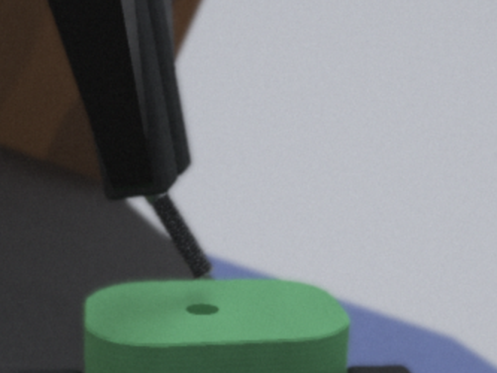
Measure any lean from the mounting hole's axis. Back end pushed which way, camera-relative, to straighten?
Toward the camera.

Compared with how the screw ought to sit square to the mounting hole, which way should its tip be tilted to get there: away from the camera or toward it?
Away from the camera

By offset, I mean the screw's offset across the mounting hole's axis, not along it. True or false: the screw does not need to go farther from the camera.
True

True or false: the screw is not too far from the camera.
False

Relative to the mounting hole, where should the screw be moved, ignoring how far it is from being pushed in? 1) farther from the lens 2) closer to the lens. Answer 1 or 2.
2

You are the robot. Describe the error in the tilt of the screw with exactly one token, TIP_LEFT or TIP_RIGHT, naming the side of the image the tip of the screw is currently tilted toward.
TIP_RIGHT
